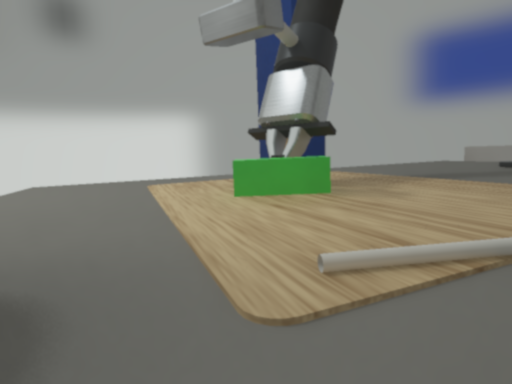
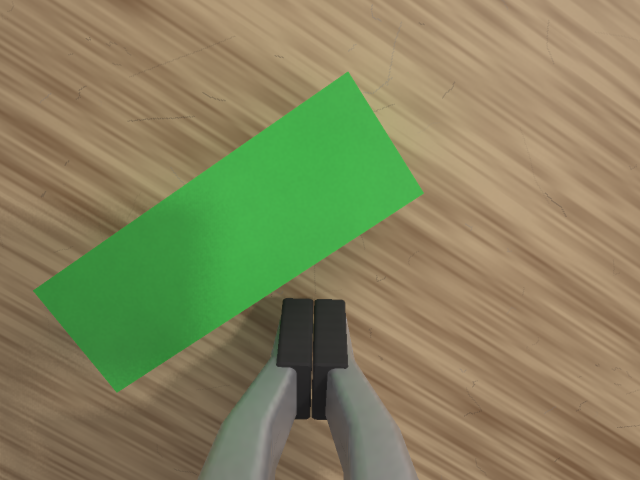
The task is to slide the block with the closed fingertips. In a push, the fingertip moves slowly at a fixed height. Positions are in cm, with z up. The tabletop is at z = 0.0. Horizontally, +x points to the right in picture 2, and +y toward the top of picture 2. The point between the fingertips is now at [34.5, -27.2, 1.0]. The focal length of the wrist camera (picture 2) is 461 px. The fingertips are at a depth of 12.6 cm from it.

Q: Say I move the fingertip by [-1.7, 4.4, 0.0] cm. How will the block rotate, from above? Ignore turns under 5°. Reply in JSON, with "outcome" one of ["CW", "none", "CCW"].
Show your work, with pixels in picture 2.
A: The push goes from [313, 327] to [245, 165].
In picture 2, it goes mostly up.
The center of mass is at [237, 230]. Projected to the push's height, it's at [240, 226].
The push's line passes right of the center of mass.
Pushing up, right of the center of mass, turns it counterclockwise.
Answer: {"outcome": "CCW"}
